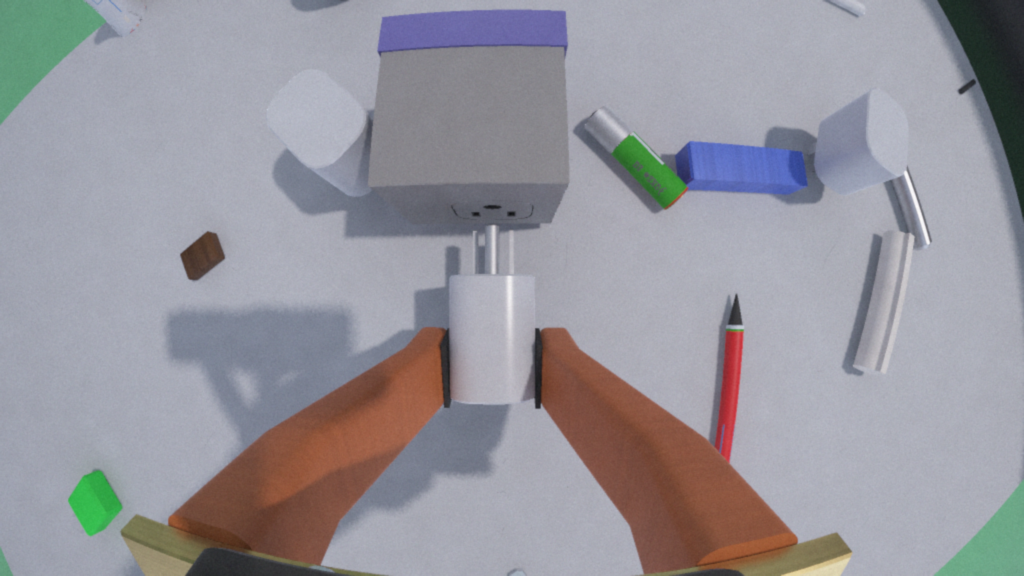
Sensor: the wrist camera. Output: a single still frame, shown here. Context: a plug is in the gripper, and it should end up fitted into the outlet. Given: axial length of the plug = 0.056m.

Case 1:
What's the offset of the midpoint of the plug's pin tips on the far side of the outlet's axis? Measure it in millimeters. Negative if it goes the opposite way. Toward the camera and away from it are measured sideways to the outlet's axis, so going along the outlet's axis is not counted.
-0.1
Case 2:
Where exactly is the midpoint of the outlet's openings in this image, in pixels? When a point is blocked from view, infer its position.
[493, 211]
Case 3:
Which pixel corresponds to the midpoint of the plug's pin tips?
[492, 228]
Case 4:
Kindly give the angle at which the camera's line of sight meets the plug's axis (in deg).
79°
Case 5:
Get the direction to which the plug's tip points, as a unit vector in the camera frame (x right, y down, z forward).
[-0.01, -1.00, 0.05]
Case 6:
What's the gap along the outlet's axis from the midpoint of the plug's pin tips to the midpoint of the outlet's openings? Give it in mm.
6.2 mm
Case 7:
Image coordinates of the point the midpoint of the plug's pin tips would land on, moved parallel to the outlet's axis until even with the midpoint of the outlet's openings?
[493, 210]
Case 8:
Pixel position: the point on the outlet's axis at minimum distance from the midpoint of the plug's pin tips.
[492, 228]
